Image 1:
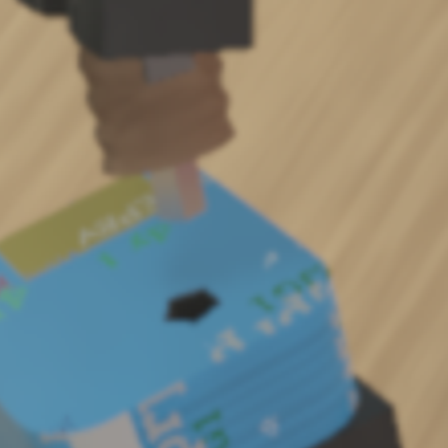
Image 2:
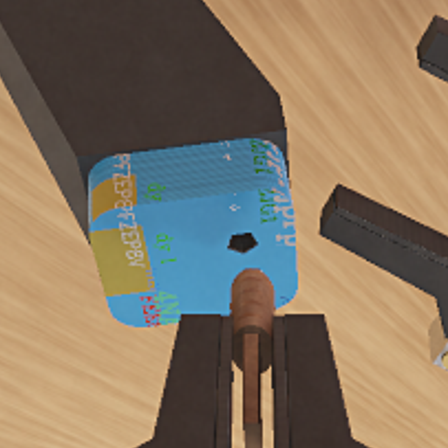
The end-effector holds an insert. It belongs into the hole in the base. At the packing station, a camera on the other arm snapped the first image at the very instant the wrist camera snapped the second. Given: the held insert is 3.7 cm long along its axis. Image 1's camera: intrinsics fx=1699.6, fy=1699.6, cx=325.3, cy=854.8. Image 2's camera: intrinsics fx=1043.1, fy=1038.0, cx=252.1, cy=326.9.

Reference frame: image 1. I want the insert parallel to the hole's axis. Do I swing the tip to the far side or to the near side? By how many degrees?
8 degrees to the far side
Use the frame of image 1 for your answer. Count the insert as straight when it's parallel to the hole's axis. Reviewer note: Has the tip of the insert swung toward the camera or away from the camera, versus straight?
The tip has swung 8° toward the camera.
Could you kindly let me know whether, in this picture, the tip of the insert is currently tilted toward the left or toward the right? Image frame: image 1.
The tip is tilted toward the left.
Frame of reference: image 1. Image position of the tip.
(182, 212)
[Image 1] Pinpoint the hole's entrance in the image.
(191, 306)
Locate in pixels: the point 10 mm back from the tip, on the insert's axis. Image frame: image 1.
(158, 97)
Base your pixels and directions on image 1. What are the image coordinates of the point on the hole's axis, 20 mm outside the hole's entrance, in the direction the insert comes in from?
(128, 103)
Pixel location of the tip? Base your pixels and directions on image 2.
(252, 275)
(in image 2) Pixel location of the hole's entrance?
(242, 243)
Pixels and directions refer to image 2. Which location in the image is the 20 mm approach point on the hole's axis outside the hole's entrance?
(254, 328)
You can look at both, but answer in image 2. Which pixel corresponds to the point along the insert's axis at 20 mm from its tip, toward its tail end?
(252, 357)
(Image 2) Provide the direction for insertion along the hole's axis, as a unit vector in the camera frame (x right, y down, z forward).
[-0.11, -0.77, 0.63]
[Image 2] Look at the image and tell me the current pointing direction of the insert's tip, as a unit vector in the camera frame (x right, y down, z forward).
[0.00, -0.70, 0.72]
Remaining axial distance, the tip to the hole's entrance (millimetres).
9.4 mm
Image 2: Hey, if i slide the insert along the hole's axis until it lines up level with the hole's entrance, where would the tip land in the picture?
(246, 236)
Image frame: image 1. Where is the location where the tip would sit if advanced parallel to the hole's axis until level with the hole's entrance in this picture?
(209, 303)
